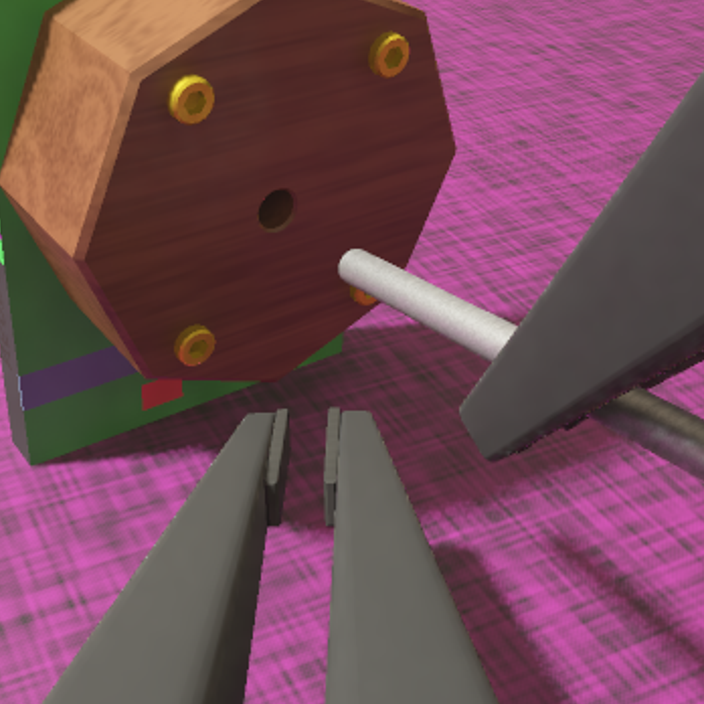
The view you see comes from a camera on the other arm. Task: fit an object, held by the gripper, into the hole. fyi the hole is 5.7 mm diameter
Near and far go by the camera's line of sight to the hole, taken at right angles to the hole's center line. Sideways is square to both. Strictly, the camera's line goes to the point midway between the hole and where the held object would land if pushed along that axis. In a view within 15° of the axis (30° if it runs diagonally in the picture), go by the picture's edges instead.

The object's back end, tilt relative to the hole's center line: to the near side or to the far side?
near side
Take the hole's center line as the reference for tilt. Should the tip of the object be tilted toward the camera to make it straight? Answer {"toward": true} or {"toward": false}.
{"toward": true}
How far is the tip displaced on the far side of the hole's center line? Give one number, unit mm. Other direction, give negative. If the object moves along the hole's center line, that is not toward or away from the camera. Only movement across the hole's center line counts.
0.5
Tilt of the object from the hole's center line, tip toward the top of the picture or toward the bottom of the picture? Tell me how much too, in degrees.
5° down
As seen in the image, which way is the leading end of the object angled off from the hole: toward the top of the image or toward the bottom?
bottom
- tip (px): [354, 266]
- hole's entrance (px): [277, 210]
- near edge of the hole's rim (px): [265, 201]
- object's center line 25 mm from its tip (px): [471, 327]
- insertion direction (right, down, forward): [-0.55, -0.50, 0.67]
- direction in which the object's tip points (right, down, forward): [-0.44, -0.34, 0.83]
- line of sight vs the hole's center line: 43°
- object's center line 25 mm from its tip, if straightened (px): [490, 366]
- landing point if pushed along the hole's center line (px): [280, 211]
